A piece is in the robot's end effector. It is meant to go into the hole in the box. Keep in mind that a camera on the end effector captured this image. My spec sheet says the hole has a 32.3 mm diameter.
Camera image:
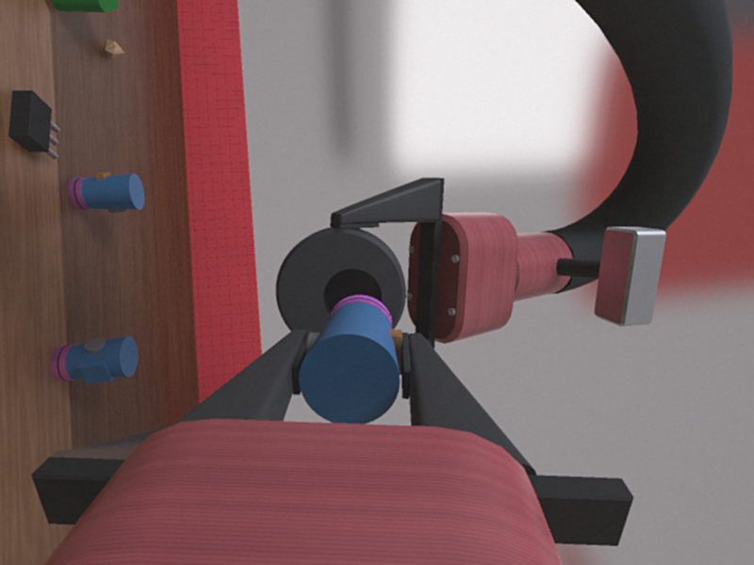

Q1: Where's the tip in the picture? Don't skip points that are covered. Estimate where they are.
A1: (360, 324)
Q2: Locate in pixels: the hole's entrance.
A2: (352, 297)
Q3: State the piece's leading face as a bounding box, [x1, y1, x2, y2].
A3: [330, 295, 390, 352]
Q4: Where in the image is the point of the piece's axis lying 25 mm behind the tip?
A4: (355, 348)
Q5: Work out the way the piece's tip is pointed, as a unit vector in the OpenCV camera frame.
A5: [0.02, -0.24, 0.97]
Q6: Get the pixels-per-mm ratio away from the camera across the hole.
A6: 1.7
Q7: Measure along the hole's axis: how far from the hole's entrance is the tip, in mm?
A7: 45.1 mm
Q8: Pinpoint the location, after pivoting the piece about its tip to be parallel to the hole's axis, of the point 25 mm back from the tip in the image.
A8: (357, 346)
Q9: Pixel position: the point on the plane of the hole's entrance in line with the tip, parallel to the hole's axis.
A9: (364, 298)
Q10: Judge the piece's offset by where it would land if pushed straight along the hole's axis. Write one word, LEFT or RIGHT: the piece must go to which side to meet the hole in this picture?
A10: LEFT
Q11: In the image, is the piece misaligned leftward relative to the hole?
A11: No
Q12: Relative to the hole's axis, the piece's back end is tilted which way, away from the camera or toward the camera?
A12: Away
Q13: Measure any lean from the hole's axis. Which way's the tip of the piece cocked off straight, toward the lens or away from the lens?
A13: Toward
